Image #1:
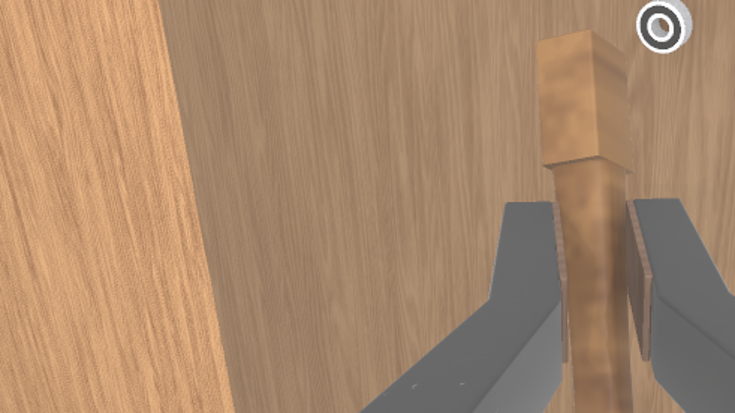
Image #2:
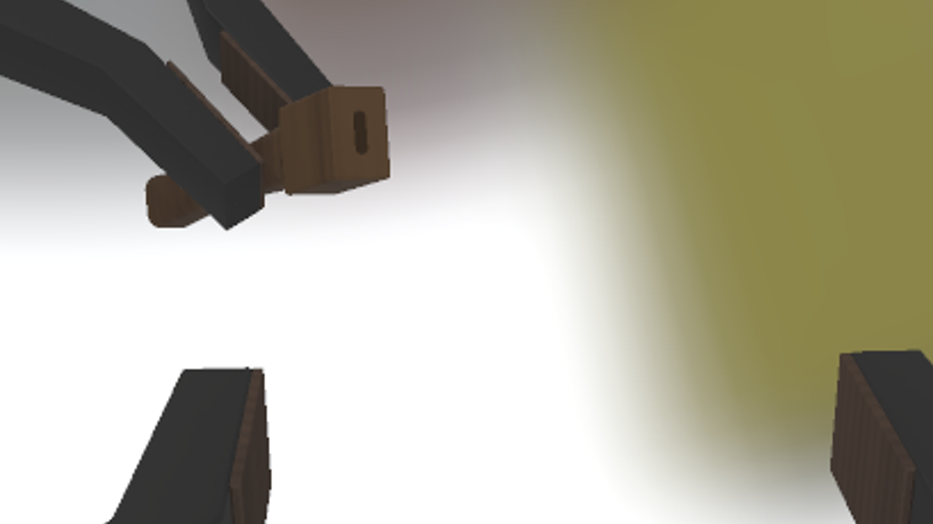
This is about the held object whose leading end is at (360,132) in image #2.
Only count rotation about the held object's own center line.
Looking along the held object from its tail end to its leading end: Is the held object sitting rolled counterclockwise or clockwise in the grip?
Counterclockwise
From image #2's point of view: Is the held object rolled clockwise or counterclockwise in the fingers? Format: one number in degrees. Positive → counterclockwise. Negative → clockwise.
-28
